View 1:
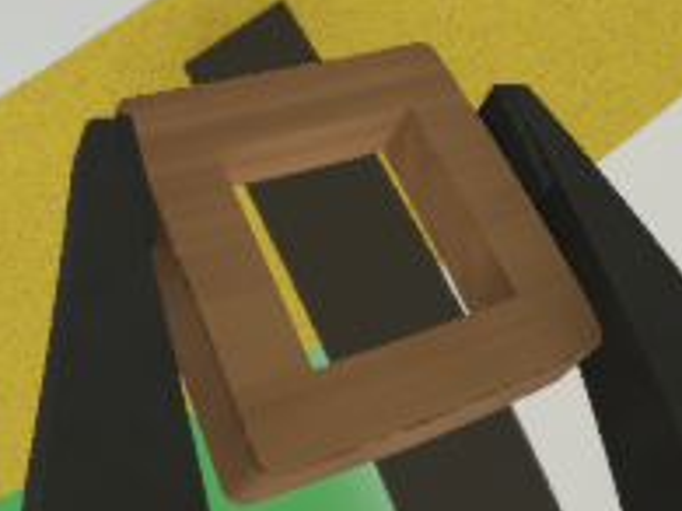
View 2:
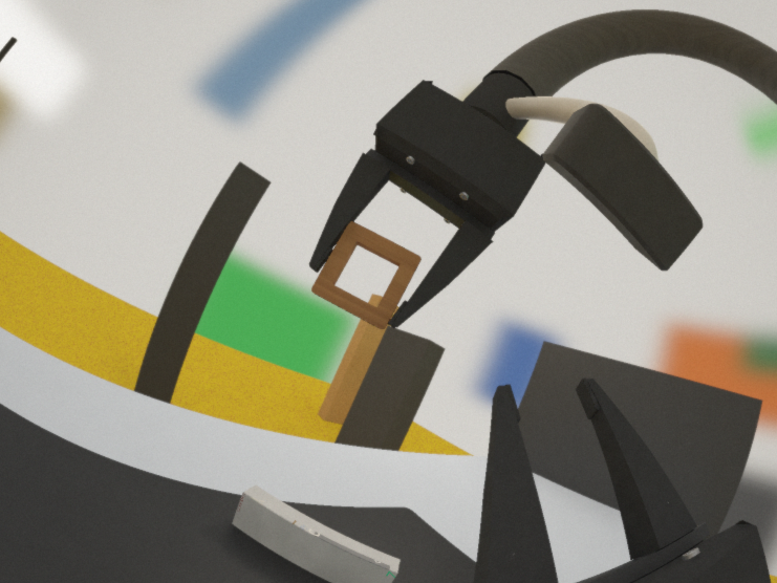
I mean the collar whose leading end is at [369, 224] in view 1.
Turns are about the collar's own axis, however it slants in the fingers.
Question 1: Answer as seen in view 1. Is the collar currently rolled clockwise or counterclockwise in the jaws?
counterclockwise
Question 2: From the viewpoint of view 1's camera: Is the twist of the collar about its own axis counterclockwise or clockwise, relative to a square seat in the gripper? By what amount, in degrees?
8 degrees counterclockwise
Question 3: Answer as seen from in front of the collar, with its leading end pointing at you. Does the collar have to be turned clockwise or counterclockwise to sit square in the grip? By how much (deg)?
8 degrees clockwise
